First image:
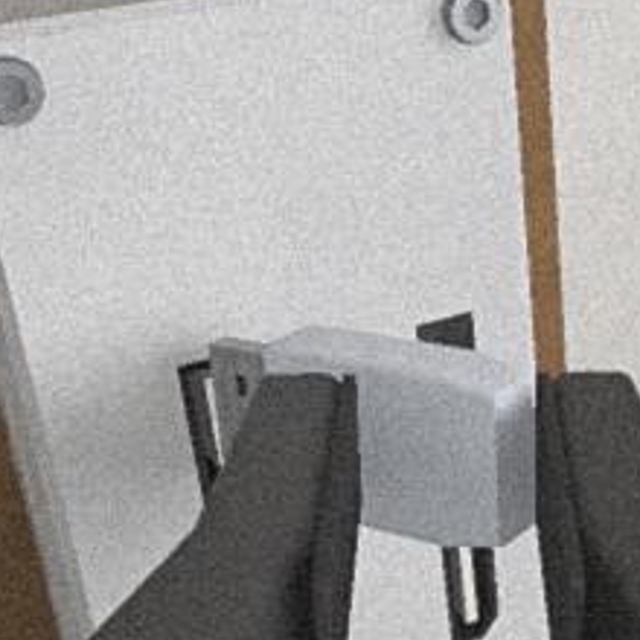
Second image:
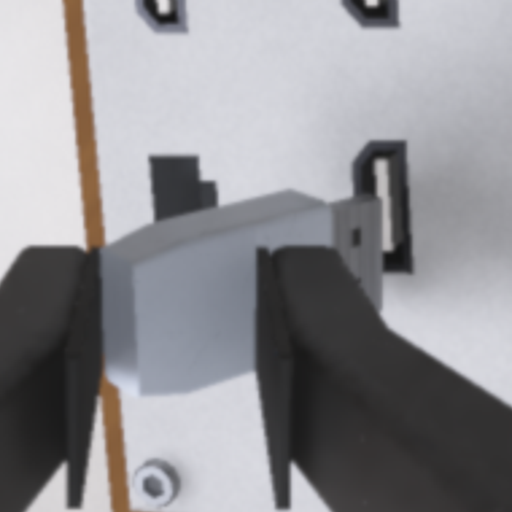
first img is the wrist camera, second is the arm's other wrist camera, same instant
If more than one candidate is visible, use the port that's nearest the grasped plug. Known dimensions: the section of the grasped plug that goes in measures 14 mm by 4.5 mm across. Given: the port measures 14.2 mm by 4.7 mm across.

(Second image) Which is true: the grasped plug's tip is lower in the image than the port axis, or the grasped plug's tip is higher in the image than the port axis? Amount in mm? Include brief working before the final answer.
Leading end at (371, 249), port at (381, 206)
Gap along the axis ≈ 3.2 mm
Pushed straight in, it lands at (379, 242)
Its miss has a component of 35.6 px toward the bottom of the picture
Scale that way ≈ 7.99 px/mm
Offset = 35.6 / 7.99 = 4.5 mm
Final answer: lower, 4.5 mm
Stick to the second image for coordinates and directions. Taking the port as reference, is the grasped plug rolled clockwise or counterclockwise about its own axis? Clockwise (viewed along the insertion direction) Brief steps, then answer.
Across its leading end, its midline runs from (370, 193) to (371, 304)
Matched to the port, that would run from (367, 192) to (375, 306)
So it's rolled about 5° clockwise
Final answer: clockwise
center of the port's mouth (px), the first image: (221, 428)
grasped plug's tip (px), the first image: (228, 400)
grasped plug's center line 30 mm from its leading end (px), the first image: (468, 451)
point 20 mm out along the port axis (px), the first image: (281, 503)
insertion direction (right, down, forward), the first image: [-0.45, -0.38, 0.81]
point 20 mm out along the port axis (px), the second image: (327, 252)
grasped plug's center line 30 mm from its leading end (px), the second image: (161, 310)
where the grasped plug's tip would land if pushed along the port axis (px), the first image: (219, 390)
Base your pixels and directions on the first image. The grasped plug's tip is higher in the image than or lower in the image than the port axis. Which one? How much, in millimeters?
higher, 4.5 mm
